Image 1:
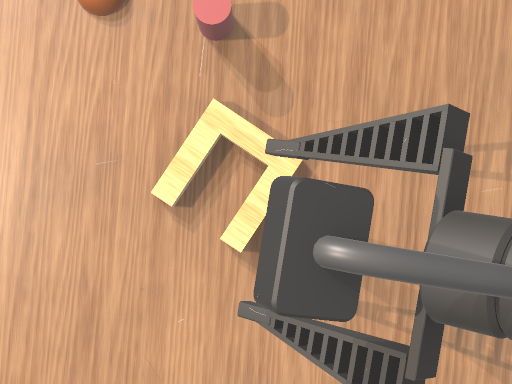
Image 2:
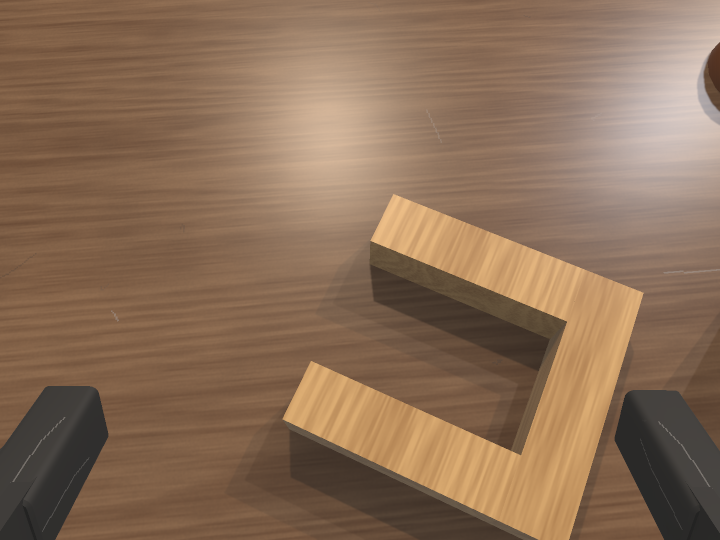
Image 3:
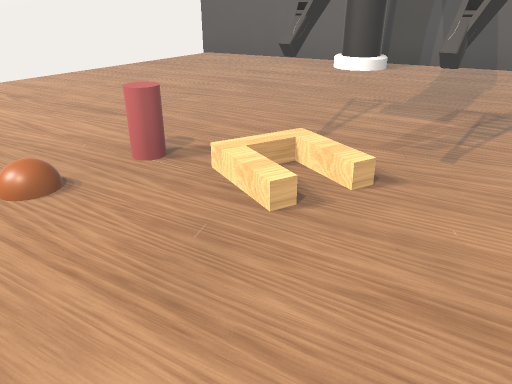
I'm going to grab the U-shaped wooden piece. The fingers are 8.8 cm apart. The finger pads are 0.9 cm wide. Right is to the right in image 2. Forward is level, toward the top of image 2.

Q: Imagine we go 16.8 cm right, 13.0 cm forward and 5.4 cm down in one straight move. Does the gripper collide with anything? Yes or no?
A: Yes
